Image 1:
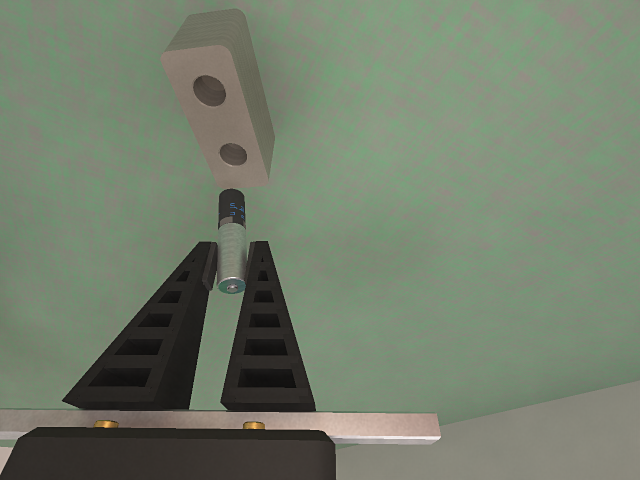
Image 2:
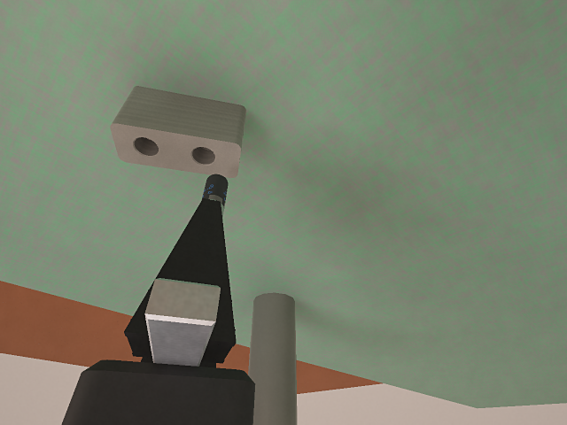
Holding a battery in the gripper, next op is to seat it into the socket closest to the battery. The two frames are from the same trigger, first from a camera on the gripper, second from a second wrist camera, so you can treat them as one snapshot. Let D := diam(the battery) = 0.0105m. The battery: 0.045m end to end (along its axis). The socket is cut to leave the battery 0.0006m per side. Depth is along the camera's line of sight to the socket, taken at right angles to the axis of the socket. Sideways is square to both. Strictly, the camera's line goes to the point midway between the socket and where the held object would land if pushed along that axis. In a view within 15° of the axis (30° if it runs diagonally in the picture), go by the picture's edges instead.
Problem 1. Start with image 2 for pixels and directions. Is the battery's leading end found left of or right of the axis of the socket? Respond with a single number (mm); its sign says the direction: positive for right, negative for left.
9
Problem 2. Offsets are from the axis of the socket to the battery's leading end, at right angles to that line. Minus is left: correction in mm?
-9 mm
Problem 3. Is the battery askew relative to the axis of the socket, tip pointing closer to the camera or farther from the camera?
Farther
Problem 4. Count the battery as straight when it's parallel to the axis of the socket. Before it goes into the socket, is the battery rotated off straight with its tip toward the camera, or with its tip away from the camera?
It's rotated with its tip away from the camera.
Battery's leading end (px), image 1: [231, 197]
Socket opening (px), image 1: [233, 155]
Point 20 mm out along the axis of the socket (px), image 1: [224, 187]
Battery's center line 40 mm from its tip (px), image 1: [232, 276]
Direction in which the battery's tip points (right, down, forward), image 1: [-0.16, -0.77, 0.62]
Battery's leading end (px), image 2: [217, 182]
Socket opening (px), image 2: [203, 156]
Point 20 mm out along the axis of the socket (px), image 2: [196, 184]
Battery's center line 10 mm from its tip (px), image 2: [214, 195]
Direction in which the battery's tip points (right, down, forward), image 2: [-0.03, -0.67, 0.74]
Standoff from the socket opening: 16 mm
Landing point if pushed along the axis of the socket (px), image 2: [221, 160]
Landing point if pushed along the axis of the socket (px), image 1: [237, 172]
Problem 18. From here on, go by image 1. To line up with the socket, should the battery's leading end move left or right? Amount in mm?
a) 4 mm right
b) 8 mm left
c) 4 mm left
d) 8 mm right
c
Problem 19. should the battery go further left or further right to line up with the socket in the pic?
further left
